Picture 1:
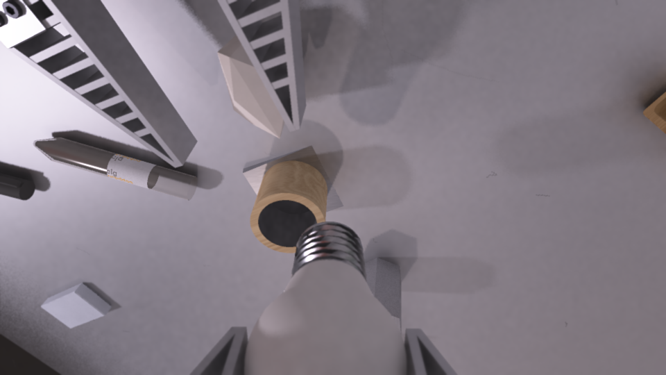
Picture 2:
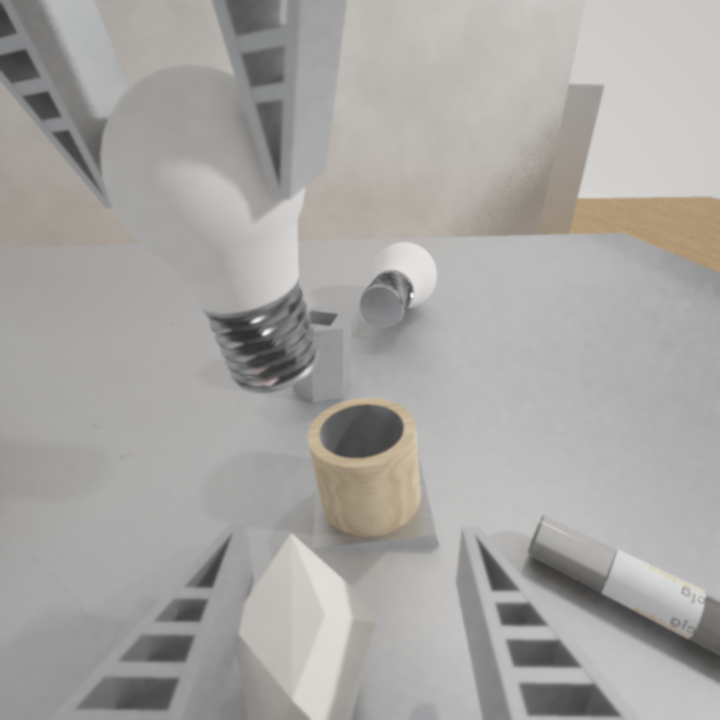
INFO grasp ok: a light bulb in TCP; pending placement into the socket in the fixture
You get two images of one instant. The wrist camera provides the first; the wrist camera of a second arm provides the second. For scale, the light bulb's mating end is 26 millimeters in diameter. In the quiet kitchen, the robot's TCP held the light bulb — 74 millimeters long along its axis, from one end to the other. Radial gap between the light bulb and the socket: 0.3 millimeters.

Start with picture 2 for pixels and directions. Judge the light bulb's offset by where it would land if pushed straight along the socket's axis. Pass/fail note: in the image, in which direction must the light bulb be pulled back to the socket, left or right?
Right

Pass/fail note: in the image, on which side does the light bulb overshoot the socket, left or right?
Left

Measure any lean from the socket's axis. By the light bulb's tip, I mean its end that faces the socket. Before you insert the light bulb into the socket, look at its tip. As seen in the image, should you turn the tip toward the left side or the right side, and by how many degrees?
The left side, 5 degrees

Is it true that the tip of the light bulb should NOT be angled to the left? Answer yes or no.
no

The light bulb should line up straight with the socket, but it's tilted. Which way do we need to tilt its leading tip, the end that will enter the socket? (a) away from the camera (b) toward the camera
b
